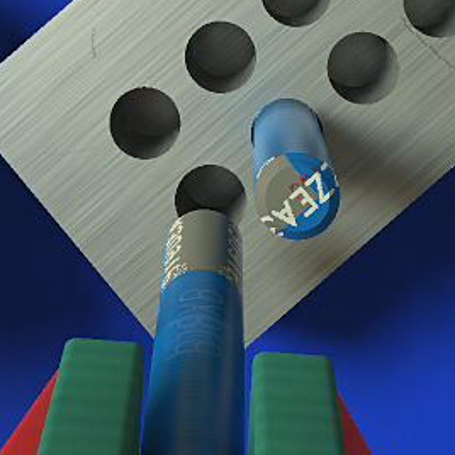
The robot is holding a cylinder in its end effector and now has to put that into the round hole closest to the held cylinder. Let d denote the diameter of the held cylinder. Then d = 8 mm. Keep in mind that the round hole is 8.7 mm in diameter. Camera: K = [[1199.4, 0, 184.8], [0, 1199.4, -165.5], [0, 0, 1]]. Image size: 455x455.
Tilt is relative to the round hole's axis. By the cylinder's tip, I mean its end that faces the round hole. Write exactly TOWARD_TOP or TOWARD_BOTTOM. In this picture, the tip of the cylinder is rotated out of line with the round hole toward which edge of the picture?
TOWARD_TOP

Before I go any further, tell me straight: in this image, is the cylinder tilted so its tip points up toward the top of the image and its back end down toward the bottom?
Yes
